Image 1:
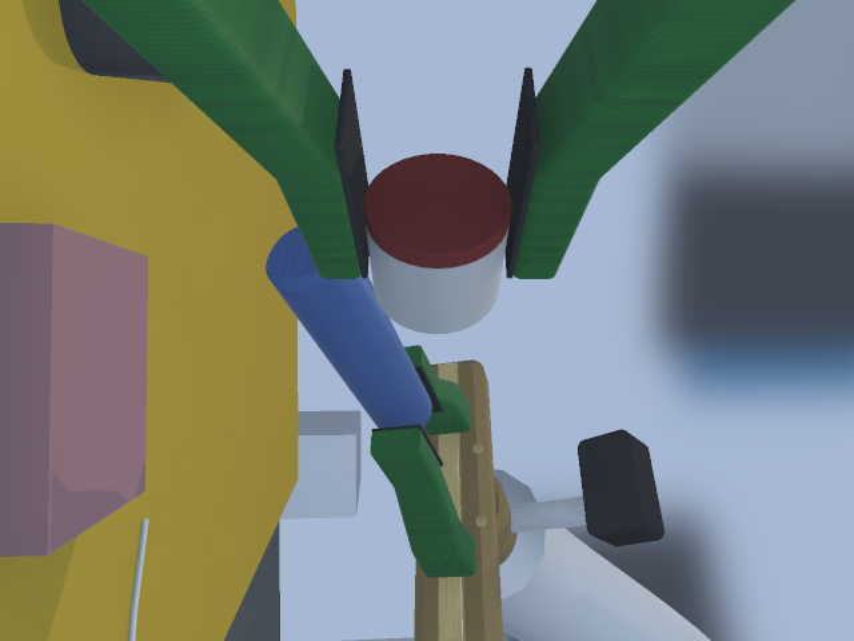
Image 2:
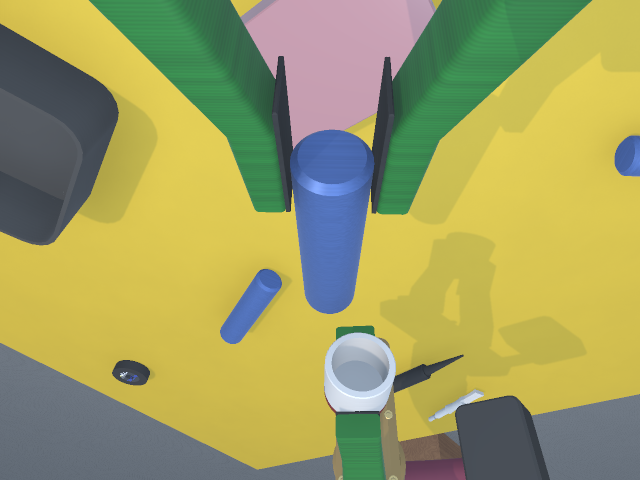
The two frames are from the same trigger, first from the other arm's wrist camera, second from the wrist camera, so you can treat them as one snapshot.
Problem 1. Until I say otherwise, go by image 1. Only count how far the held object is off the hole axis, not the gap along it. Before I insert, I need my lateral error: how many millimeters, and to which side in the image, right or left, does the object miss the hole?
28.4 mm, left
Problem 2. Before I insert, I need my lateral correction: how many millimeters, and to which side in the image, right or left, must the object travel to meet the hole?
28.4 mm, right
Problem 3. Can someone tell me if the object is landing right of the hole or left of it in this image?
It's landing left of it.
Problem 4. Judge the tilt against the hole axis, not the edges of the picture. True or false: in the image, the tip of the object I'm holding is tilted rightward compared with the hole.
False
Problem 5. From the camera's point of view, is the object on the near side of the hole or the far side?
The far side.
